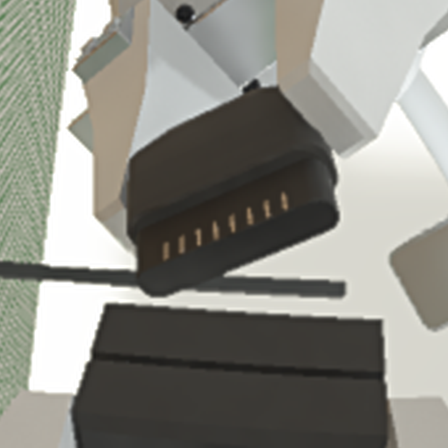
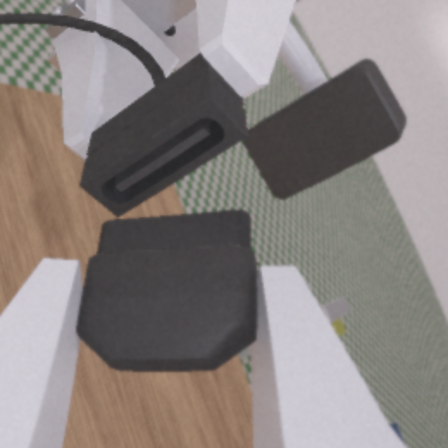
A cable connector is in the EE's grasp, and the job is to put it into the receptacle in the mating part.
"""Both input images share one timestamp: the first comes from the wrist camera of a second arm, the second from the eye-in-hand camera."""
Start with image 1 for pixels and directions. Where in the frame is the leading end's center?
(235, 252)
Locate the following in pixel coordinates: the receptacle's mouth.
(241, 344)
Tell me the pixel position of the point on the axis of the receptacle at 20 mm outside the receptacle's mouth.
(251, 262)
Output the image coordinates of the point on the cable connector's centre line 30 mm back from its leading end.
(222, 134)
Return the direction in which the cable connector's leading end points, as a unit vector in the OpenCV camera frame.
[0.00, 0.62, -0.78]
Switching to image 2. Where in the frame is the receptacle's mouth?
(160, 163)
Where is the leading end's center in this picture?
(175, 223)
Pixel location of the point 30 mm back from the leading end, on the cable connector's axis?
(162, 349)
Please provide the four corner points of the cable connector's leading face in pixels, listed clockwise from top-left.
(98, 219), (248, 206), (253, 225), (108, 237)
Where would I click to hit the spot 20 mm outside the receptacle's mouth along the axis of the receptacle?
(155, 225)
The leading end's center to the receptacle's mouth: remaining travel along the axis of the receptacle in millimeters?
11.7 mm
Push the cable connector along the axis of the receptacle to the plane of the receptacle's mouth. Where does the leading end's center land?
(176, 188)
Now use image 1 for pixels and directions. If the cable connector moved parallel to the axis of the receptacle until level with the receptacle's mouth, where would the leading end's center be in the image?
(228, 301)
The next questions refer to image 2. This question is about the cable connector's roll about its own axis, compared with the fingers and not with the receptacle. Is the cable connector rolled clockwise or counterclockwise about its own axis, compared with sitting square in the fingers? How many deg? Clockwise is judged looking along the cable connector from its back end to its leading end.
Counterclockwise, 15°
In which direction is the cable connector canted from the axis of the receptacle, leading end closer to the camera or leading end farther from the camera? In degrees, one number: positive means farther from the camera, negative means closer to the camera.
-12
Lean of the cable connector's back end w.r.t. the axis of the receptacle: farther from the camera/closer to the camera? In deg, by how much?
Farther, 12°
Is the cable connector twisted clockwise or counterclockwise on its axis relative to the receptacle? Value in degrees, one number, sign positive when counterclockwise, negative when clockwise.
-27
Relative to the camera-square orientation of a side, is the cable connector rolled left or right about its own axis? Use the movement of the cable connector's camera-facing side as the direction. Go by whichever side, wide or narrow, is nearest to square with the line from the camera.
Left
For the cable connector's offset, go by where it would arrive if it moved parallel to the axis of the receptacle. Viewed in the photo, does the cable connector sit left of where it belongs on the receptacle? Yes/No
No
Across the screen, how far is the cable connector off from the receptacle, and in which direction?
4.1 mm to the right
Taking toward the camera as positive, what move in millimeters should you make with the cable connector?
7.4 mm
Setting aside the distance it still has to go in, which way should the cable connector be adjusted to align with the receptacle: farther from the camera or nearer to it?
Nearer
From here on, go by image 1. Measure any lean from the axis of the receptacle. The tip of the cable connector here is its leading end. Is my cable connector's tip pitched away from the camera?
Yes.
